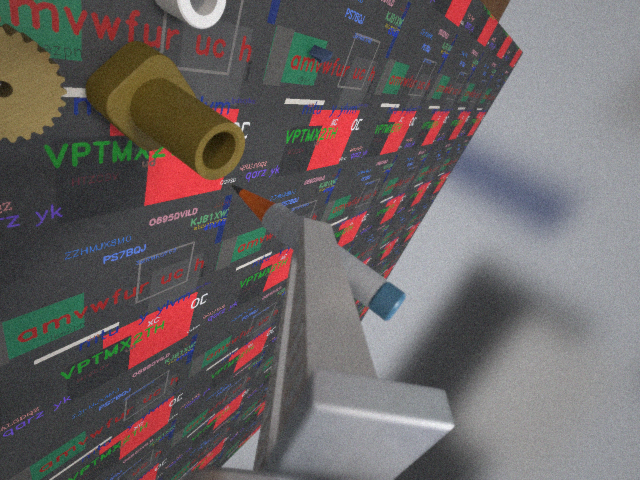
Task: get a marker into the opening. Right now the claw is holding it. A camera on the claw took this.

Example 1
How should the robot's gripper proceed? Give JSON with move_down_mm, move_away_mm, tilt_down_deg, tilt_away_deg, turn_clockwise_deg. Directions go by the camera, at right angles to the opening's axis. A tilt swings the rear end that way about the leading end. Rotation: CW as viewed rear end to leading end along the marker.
{"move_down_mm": -9.5, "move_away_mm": -5.1, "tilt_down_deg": 0, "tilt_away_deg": 0, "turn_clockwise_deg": 0}
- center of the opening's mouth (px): [221, 152]
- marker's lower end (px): [232, 185]
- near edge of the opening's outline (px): [209, 143]
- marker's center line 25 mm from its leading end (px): [270, 213]
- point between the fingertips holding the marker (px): [310, 240]
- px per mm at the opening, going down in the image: 2.1
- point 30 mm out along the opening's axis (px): [266, 184]
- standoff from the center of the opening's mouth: 12.3 mm
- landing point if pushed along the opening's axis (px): [215, 172]
